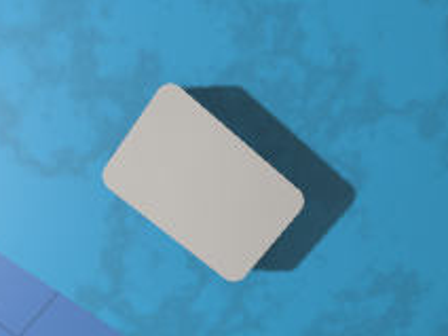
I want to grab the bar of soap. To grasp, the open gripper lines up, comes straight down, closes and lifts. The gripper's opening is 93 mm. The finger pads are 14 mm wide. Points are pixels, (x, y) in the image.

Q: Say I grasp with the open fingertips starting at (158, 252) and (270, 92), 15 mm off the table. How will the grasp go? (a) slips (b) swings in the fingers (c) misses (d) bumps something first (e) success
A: e
